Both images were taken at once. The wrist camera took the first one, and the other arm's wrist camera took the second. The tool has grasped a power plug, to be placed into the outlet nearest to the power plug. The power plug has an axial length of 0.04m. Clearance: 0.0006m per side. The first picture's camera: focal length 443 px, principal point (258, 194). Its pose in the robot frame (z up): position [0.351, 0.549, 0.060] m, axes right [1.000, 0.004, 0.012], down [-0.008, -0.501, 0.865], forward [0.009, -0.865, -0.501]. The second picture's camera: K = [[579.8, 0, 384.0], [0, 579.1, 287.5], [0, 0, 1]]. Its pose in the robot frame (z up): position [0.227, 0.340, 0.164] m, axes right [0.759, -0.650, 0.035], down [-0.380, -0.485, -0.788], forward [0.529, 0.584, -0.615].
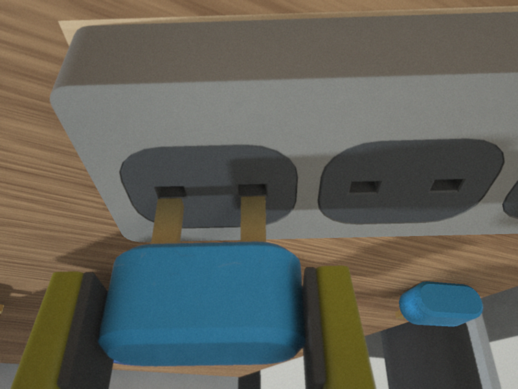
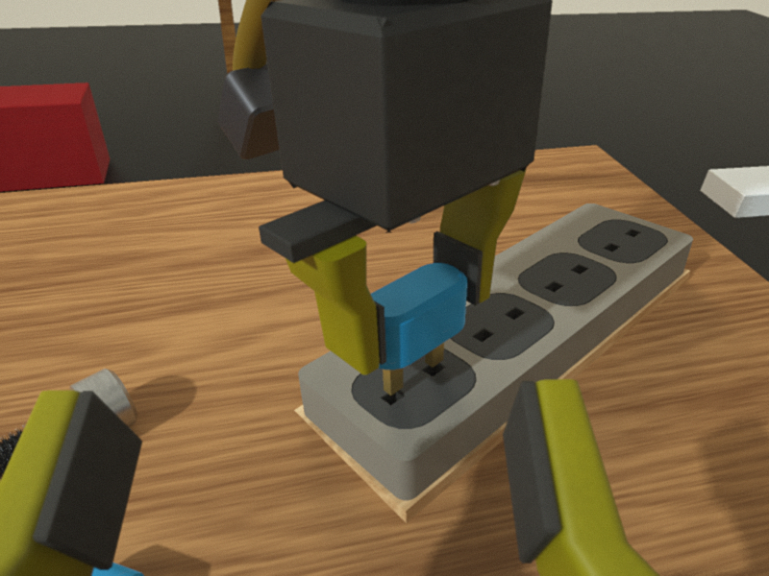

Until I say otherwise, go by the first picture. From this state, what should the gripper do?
It's lined up and straight, so guide it straight in.
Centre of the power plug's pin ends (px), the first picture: (212, 200)
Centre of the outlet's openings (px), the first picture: (211, 191)
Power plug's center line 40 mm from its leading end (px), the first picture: (202, 353)
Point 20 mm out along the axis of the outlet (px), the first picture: (207, 257)
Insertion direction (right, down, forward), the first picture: [-0.01, -0.81, 0.59]
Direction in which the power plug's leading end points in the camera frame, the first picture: [-0.01, -0.81, 0.59]
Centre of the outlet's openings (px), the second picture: (414, 382)
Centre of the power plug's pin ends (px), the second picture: (414, 375)
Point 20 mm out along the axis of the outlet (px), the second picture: (414, 341)
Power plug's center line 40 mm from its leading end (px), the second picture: (414, 289)
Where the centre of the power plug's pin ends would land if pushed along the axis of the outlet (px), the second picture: (414, 381)
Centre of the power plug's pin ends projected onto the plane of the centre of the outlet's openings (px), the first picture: (212, 191)
